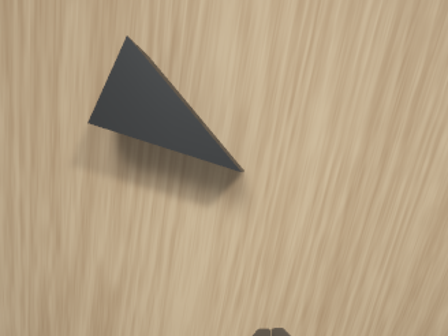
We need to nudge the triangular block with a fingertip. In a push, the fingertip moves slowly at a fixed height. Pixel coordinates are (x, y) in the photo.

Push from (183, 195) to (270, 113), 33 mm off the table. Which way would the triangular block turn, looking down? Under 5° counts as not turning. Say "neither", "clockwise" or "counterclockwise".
counterclockwise
